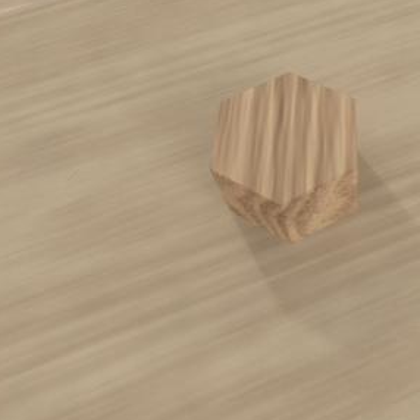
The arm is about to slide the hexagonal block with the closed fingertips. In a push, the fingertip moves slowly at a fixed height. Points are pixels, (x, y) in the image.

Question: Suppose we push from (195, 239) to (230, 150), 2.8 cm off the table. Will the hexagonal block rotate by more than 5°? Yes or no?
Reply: Yes
